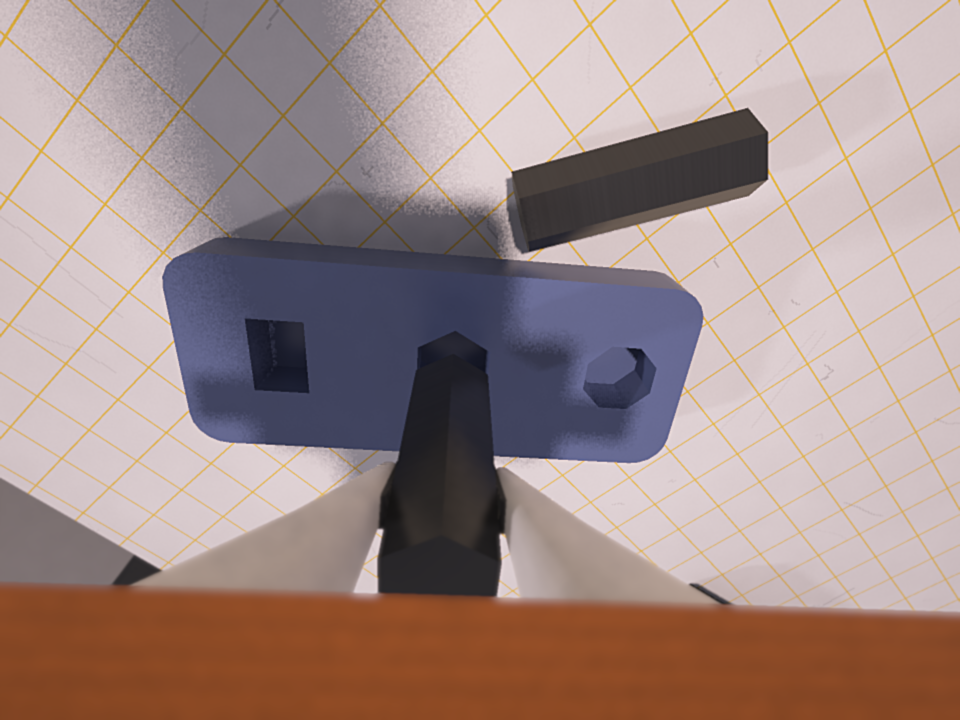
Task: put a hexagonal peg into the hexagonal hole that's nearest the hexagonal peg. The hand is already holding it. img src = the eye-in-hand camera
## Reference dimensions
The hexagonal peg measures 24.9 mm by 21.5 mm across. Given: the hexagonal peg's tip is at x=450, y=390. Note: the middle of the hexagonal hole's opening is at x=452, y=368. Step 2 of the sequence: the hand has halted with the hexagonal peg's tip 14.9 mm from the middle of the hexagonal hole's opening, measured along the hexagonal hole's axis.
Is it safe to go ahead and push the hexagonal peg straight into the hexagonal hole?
Yes. It's lined up and straight, so guide it straight in.
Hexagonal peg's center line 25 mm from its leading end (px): x=447, y=439
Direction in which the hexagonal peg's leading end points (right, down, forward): [-0.03, -0.45, 0.89]
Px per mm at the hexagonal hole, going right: 3.0
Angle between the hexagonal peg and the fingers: 25°
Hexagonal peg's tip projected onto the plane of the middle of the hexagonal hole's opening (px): x=452, y=367
